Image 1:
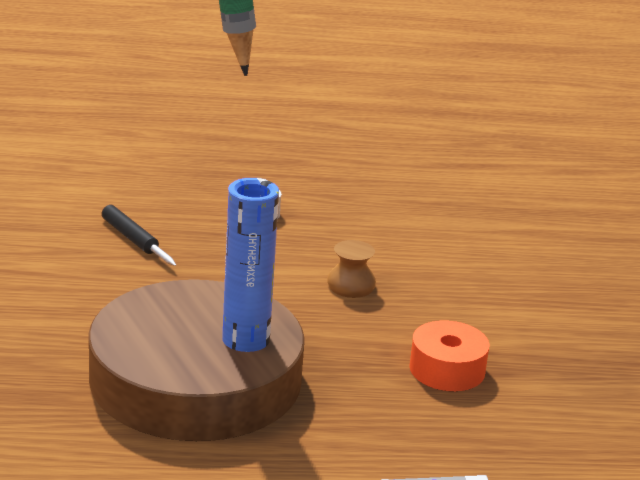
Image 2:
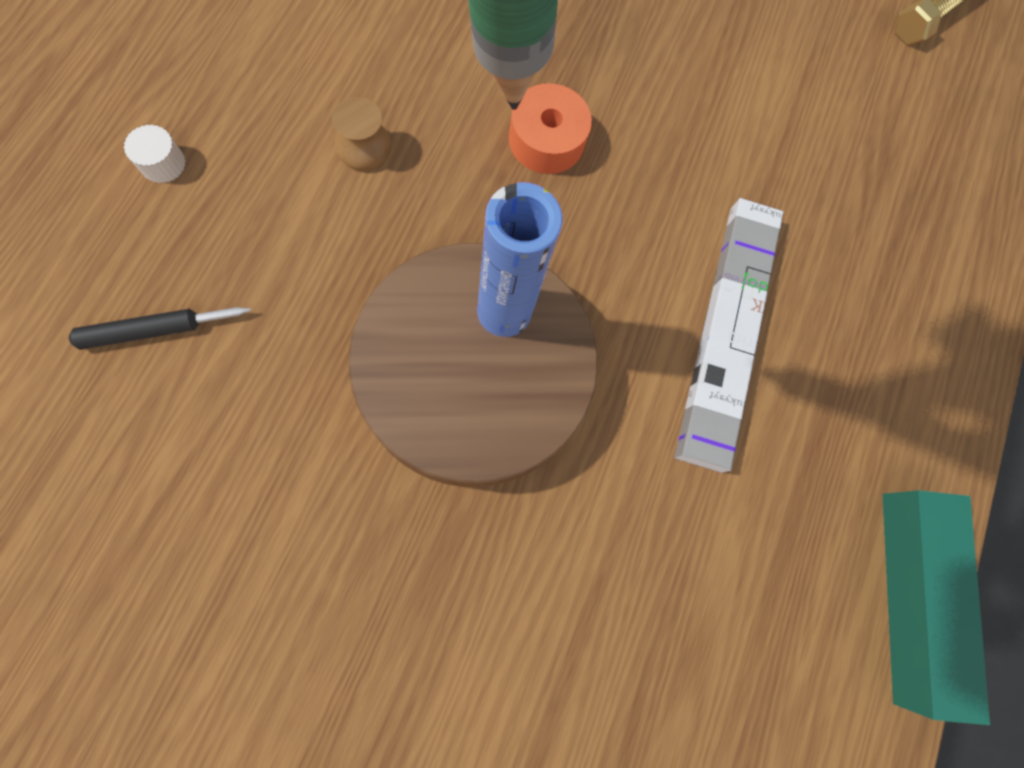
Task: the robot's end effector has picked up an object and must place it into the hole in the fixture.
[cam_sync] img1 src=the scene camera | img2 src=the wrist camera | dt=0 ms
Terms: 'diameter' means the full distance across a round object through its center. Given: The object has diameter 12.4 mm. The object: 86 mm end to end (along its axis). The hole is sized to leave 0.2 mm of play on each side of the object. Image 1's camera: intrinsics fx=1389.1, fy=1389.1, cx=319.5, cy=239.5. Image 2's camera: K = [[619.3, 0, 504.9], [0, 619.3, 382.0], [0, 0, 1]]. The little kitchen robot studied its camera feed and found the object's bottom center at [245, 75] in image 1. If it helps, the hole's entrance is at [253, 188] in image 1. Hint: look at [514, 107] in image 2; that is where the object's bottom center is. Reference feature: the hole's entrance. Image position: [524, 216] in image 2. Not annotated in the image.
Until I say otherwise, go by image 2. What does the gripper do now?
Tilt the object's upper end 4.1° right and 9.0° farther from the camera, pivoting on its bottom. Shift the object 6.1 mm right and 3.7 mm farther from the camera. Then push it straight in.
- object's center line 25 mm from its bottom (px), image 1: [237, 11]
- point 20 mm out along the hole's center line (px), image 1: [256, 141]
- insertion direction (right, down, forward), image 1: [-0.07, 0.88, 0.48]
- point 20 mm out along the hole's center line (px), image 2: [533, 171]
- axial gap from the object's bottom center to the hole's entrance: 44.6 mm
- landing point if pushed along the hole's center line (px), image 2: [498, 225]
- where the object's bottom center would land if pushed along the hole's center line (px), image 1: [240, 182]

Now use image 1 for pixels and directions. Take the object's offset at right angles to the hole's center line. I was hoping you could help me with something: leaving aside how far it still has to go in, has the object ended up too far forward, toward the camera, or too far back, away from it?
back

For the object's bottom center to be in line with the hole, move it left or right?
right
